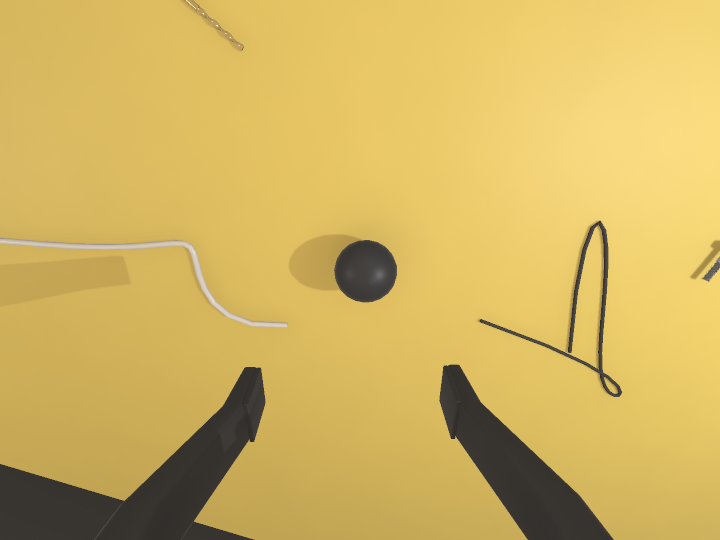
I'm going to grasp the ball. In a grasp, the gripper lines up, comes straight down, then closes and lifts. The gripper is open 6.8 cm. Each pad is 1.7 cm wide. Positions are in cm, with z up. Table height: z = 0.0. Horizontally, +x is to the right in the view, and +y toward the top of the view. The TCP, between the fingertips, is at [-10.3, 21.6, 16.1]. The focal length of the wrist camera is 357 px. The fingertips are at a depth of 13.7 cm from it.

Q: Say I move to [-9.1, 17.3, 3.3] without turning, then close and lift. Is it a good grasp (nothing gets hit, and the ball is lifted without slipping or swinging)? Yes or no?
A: No
